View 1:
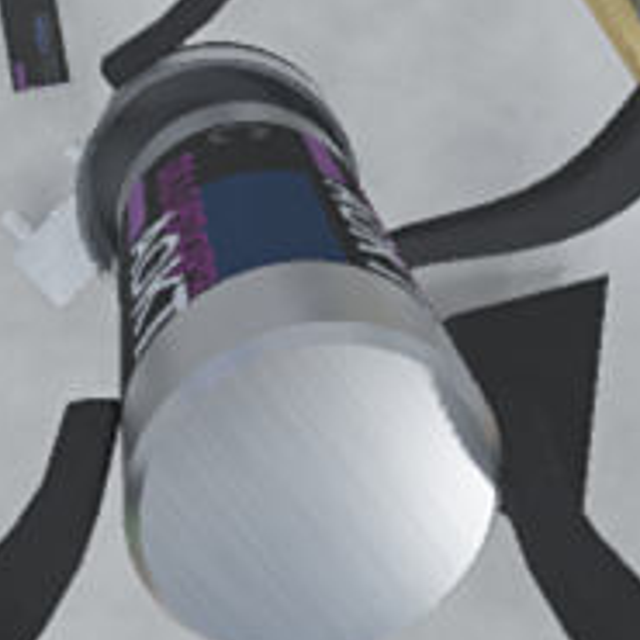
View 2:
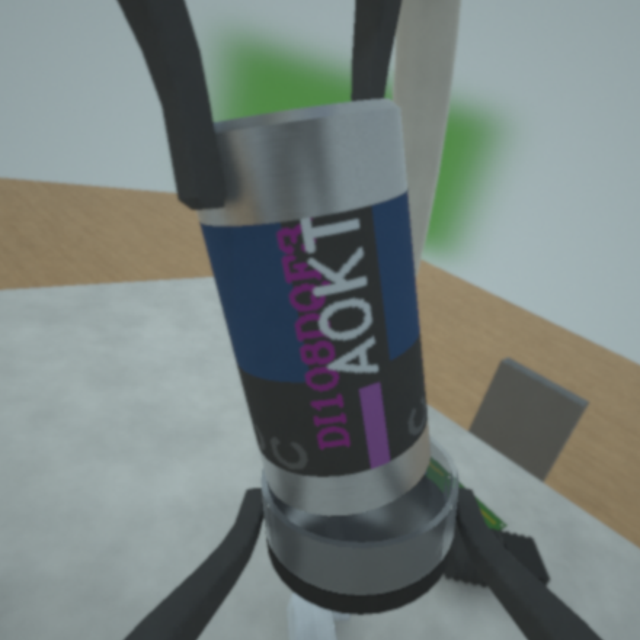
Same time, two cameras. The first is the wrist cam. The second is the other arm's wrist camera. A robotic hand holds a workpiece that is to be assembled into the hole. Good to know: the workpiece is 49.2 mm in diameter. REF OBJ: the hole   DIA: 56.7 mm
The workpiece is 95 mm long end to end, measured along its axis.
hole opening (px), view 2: x=359, y=469
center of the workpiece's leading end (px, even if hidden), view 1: x=237, y=213
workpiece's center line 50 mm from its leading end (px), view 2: x=321, y=303
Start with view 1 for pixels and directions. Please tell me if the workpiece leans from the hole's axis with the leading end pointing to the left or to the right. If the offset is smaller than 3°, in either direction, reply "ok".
left
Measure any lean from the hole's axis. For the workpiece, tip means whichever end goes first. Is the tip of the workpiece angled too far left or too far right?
Too far left
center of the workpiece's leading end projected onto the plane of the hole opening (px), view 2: x=348, y=474
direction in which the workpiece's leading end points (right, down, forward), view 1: [-0.15, -0.24, 0.96]
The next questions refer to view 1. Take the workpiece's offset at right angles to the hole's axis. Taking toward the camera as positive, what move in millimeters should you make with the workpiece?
1.7 mm
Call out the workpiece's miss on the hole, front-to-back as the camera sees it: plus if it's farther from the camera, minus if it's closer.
+1.7 mm
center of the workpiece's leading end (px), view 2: x=348, y=458
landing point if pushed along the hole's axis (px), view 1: x=237, y=205
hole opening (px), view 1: x=219, y=198
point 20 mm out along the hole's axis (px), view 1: x=219, y=227
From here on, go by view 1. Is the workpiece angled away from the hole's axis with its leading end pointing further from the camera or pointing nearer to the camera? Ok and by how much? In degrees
nearer, 6°
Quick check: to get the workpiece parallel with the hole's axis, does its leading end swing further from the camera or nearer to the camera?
further
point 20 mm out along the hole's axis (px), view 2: x=360, y=414
